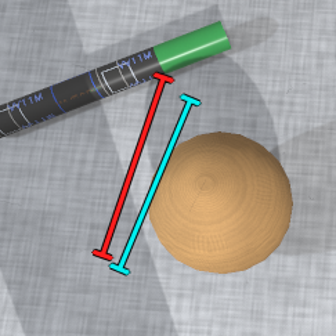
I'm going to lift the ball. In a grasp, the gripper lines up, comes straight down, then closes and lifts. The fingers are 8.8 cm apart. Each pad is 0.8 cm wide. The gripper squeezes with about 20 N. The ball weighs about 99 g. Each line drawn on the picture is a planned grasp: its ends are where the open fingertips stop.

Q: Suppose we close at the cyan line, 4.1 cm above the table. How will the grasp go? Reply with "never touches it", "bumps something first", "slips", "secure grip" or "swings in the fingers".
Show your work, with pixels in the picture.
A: Open fingertips: (119, 269) and (190, 100)
Way in: clear.
The fingers overlap it by 1.3 cm from their tips.
They meet a corner or a slope.
That's too steep for friction to hold.
Answer: slips
